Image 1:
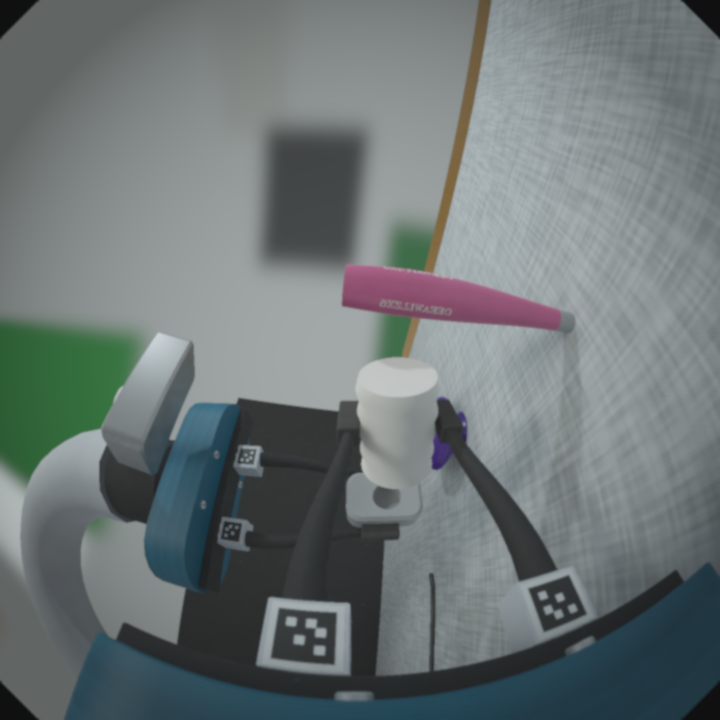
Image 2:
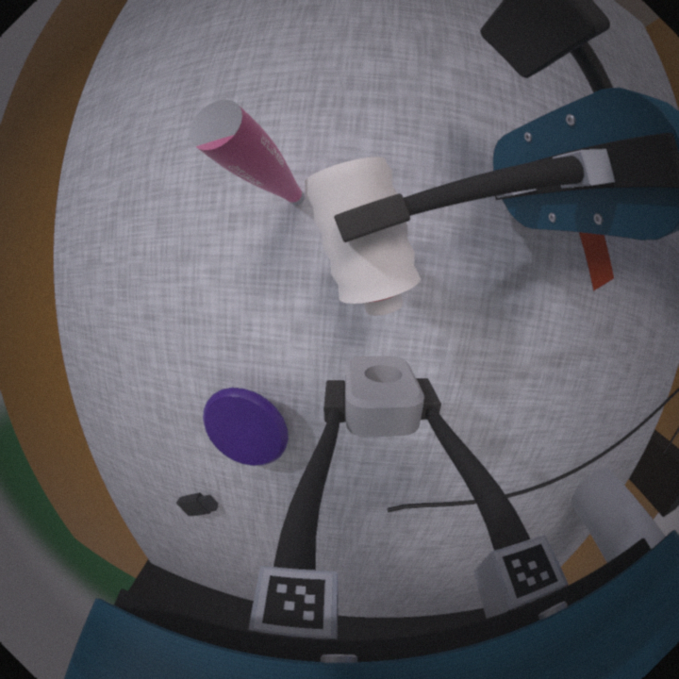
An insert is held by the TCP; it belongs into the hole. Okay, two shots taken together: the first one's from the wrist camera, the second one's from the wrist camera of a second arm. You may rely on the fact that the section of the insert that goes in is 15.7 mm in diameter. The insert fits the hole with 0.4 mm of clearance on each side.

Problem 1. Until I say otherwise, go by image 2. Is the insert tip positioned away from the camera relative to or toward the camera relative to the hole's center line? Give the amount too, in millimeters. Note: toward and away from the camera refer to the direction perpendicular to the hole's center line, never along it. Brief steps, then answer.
Image 2: tip at (384, 307), hole at (383, 373)
Image 1: tip at (396, 474), hole at (386, 496)
Let g be the gap along the axis, d the offset away from image 2's camera, and s the offset to the right in image 2
s ≈ -0.6 mm
In image 2 it looks 26.3 mm out along the axis: 0.89 g + 0.46 d = 26.3
In image 1 it looks 2.4 mm across the axis (right is positive): 1.0 d + 0.09 s = 2.4
Solving: g = 28.3 mm, d = 2.5 mm
Answer: 2.5 mm away
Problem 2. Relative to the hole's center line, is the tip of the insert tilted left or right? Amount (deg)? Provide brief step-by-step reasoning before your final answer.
Tip at (384, 307)
50 mm back along its center line: (349, 185)
If it were straight, that would be at (386, 182)
The difference has a component of 35.6 px left
At about 2.67 px/mm, that's 35.6 / 2.67 = 13.3 mm
Its tail end leans asin(13.3 / 50) = 15° that way, so its tip points right
Answer: 15° right
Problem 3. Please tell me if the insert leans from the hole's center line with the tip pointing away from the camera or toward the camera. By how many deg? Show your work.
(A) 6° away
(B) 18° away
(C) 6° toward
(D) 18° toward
If it were straight, the insert would be seen about 76° from end-on
It's seen about 70° from end-on
Its tail end leans 76 - 70 = 6° toward the camera, so its tip points away from the camera
Answer: A
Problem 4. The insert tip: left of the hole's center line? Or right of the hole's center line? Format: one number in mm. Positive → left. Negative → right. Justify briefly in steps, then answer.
Tip at (384, 307), hole at (383, 373)
Gap along the axis ≈ 28.4 mm
Pushed straight in, it lands at (382, 370)
Its miss has a component of 1.4 px left
Scale that way ≈ 2.29 px/mm
Offset = 1.4 / 2.29 = 0.6 mm
Answer: 0.6
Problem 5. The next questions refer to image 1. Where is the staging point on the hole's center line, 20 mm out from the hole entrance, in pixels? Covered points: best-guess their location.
(389, 482)
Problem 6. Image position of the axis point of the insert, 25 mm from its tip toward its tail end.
(397, 437)
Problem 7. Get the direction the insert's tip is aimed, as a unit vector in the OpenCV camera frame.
[0.06, 0.89, 0.44]
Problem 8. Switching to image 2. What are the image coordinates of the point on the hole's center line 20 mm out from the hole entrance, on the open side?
(385, 329)
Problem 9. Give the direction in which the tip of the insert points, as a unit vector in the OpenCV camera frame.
[0.29, 0.87, 0.39]
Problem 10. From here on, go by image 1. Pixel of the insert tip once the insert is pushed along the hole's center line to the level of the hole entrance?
(391, 495)
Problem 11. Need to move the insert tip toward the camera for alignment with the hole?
Yes
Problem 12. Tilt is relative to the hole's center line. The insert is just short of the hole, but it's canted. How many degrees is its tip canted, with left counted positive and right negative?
-7°
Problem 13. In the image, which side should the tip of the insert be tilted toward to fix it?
Left
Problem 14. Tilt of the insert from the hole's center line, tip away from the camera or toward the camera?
Toward
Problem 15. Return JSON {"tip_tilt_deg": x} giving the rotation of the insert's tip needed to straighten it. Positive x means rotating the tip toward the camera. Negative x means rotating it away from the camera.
{"tip_tilt_deg": -15}
